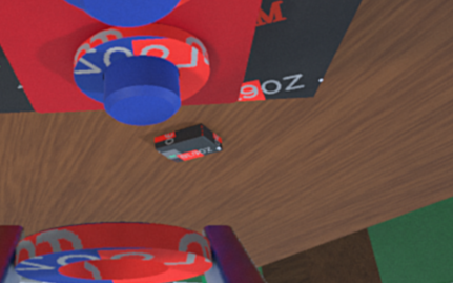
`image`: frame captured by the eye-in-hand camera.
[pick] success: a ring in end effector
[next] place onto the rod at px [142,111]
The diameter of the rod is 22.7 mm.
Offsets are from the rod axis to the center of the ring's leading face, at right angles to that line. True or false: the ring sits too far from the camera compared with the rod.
False
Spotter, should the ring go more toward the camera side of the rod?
No
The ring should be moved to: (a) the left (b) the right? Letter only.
b
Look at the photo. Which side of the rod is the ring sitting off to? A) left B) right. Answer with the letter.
A
